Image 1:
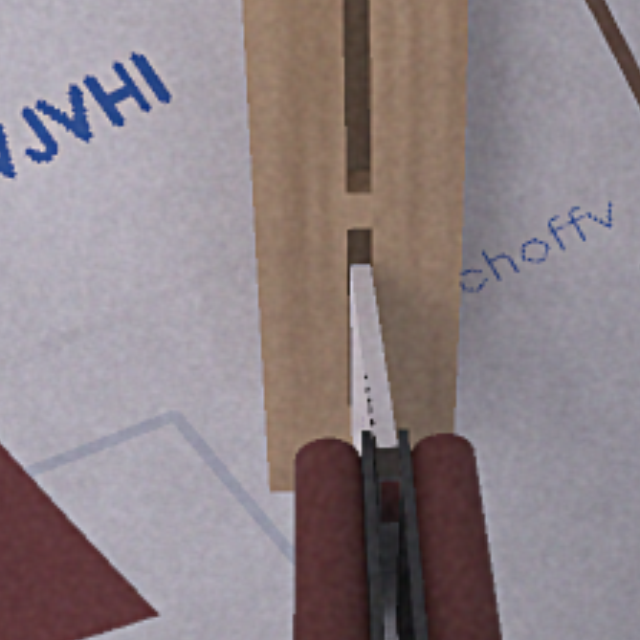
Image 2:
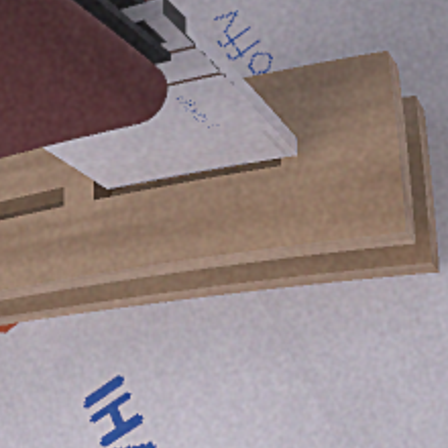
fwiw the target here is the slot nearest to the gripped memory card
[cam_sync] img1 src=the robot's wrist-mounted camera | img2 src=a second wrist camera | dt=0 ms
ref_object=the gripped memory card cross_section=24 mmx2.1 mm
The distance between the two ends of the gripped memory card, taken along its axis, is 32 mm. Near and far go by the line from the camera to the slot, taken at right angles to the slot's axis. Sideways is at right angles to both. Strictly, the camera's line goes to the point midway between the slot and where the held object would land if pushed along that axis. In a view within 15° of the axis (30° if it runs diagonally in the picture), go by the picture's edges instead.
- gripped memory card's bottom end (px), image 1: x=360, y=351
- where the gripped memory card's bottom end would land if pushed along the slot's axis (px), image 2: x=205, y=168
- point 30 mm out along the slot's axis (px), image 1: x=372, y=519
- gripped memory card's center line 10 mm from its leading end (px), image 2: x=159, y=130
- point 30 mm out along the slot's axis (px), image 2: x=37, y=76
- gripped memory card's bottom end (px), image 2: x=199, y=164
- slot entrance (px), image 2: x=182, y=172
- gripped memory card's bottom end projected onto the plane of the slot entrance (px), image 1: x=360, y=342

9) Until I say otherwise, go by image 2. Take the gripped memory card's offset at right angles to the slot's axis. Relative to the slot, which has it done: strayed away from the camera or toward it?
toward

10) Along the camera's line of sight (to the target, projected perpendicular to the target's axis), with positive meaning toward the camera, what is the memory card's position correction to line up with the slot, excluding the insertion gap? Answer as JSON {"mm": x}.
{"mm": -2.2}
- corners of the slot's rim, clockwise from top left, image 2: x=93, y=180, x=279, y=144, x=281, y=165, x=93, y=200

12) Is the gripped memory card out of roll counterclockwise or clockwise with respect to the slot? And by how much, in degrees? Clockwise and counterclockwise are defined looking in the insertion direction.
0 degrees

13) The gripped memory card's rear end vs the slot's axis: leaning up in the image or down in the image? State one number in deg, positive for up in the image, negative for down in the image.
2
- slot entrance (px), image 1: x=360, y=321

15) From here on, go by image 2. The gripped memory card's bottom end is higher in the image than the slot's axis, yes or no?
yes

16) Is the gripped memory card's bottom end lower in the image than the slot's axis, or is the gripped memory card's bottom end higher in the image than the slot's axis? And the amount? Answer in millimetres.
higher, 1.9 mm

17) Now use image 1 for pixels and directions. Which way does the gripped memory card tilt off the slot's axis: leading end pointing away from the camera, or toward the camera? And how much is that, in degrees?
toward, 1 degree
